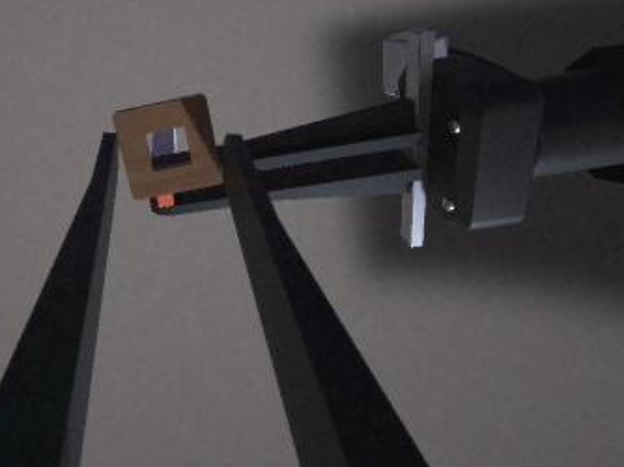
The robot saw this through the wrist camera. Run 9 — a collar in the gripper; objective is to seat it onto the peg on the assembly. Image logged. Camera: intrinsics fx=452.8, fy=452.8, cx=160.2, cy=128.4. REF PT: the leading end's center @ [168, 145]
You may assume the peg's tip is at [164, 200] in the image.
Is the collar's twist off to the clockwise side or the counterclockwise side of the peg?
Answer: counterclockwise

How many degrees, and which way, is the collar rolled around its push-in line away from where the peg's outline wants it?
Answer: 3° counterclockwise.

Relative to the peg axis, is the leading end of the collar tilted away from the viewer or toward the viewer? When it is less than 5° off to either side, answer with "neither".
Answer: away

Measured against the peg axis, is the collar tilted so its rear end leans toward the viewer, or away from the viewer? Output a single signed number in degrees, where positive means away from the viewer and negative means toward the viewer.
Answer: -7

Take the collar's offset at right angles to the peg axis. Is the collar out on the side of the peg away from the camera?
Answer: No

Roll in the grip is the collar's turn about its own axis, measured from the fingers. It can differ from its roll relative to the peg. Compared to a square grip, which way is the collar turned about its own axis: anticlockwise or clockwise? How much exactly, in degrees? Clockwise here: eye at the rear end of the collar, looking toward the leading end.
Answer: anticlockwise, 14°

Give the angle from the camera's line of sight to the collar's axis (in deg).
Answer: 18°

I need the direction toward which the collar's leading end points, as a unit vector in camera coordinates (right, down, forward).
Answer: [0.03, -0.27, 0.96]

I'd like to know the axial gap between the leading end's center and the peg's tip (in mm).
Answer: 12 mm

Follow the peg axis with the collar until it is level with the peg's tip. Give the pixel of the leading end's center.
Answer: [168, 133]
